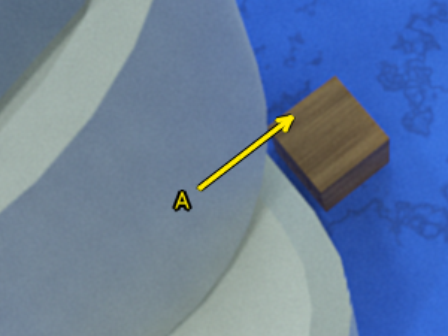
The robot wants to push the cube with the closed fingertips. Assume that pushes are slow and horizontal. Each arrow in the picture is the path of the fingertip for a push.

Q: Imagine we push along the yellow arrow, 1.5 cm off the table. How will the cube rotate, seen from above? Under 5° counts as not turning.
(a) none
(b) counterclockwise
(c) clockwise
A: c

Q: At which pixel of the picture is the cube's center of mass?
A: [330, 145]

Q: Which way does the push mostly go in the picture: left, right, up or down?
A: right
